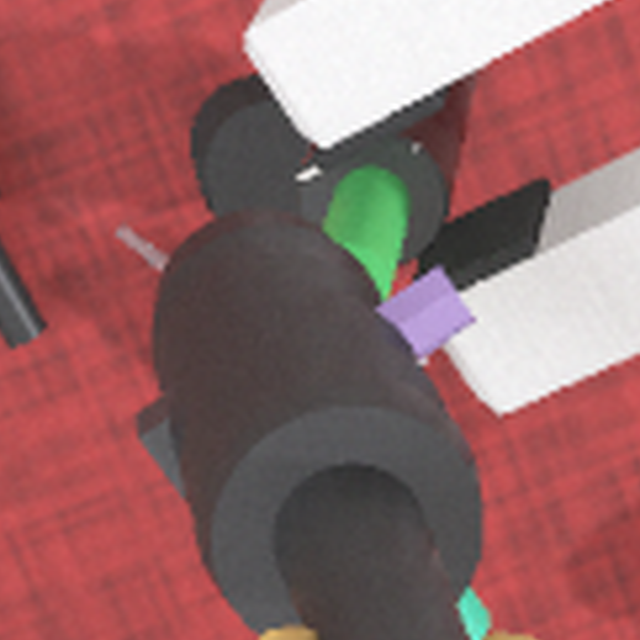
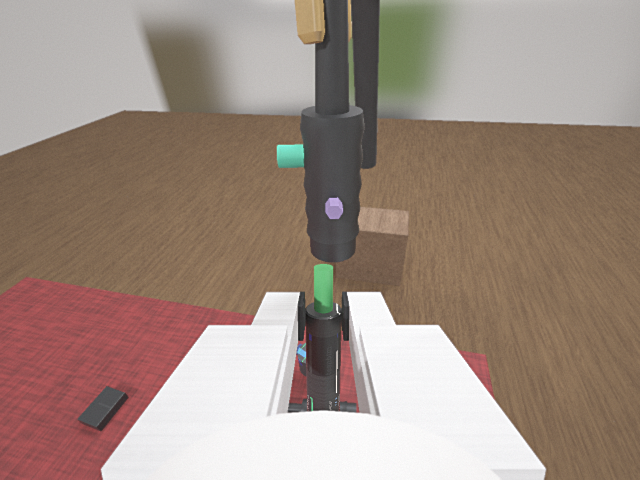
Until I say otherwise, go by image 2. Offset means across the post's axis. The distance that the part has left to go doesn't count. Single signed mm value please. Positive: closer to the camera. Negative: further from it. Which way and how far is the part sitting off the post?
-7.0

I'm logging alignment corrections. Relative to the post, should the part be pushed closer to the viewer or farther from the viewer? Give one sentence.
It should be pushed closer to the viewer.

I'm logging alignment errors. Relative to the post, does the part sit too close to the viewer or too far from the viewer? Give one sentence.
It sits too far from the viewer.

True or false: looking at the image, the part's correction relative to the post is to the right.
False

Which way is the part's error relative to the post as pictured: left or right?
Right

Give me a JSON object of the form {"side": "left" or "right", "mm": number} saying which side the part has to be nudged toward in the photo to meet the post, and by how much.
{"side": "left", "mm": 4.0}

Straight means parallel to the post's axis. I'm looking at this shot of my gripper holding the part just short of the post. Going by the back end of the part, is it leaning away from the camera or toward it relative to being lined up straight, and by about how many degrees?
Toward the camera, 18°
